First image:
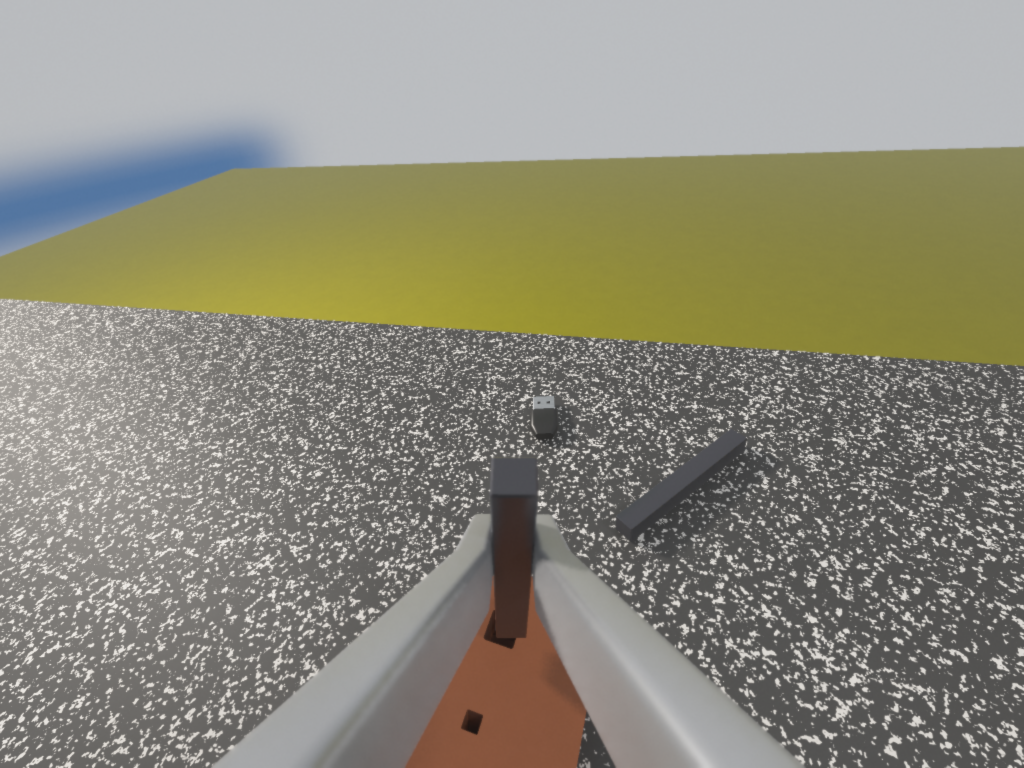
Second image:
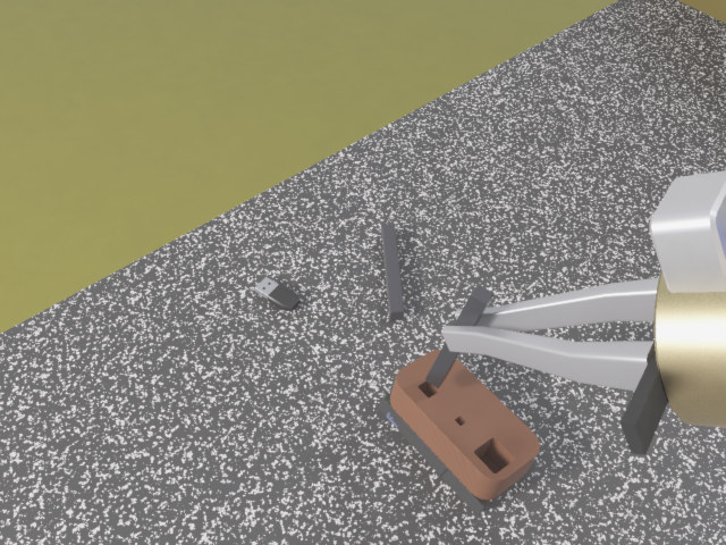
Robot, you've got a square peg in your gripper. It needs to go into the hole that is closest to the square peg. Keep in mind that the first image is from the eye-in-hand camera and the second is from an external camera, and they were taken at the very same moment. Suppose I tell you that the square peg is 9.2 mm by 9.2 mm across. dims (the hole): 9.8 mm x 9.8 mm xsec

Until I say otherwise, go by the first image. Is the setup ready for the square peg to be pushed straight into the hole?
Not yet. Swing the square peg's rear end 6° away from the camera, pivoting on its tip. Roll it 18° clockwise, as seen from its rear end. Shift the square peg 2.5 mm left and 0.8 mm away from the camera. Then push it straight in.
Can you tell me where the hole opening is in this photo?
(502, 628)
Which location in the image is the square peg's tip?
(511, 622)
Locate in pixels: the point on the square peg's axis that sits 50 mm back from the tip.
(512, 547)
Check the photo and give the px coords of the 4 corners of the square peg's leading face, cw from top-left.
(498, 608), (524, 608), (524, 636), (497, 636)
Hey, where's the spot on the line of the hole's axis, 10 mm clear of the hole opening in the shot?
(503, 613)
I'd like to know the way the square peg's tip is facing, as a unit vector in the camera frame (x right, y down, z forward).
[-0.02, 0.71, 0.70]
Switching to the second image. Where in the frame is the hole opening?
(428, 388)
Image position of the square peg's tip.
(435, 379)
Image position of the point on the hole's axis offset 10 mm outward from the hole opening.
(432, 378)
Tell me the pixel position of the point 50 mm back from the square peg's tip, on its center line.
(463, 329)
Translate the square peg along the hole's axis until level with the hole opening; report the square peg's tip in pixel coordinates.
(432, 386)
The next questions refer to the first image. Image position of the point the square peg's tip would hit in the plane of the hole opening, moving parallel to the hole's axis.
(510, 632)
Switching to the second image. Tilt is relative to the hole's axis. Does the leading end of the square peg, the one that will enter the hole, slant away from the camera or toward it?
away
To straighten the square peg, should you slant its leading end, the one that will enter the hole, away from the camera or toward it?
toward
